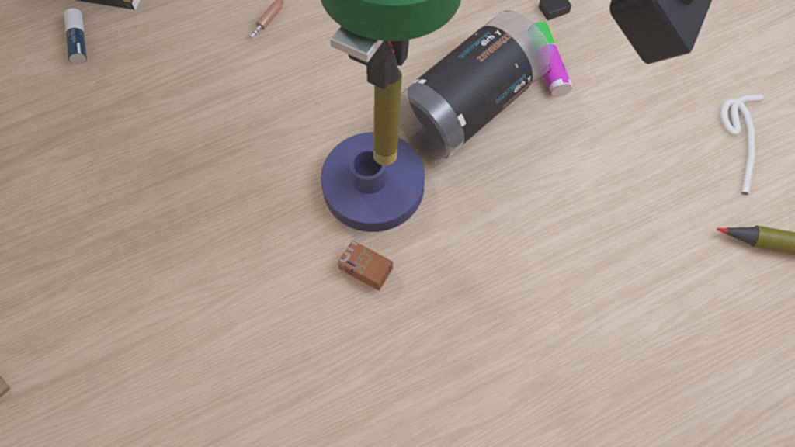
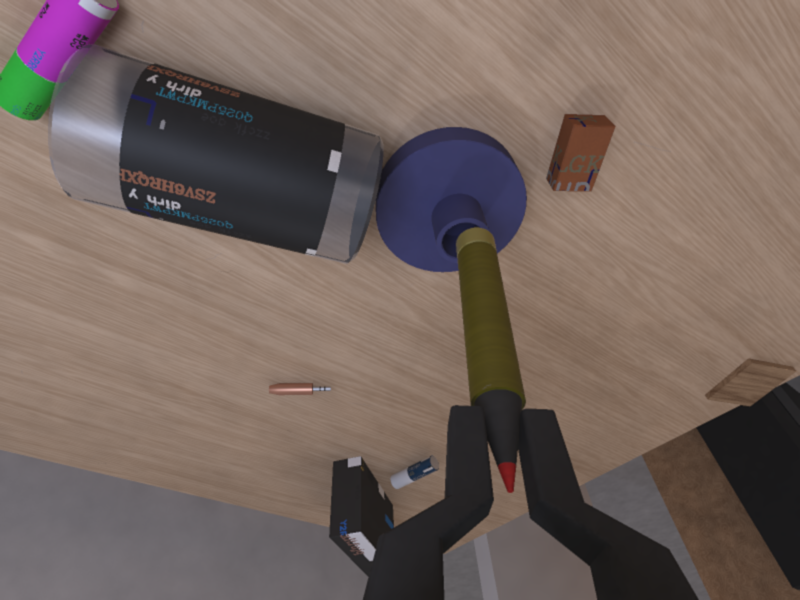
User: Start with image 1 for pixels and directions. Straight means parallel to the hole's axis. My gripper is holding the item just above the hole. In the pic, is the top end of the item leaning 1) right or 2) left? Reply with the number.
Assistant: 1
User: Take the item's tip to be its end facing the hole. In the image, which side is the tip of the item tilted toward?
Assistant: Left
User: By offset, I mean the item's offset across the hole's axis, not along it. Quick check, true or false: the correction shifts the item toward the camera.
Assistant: False
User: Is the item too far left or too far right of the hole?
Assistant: right
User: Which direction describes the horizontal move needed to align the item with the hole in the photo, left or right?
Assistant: Left
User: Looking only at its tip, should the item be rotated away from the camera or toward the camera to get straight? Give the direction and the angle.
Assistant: Away from the camera, 5°
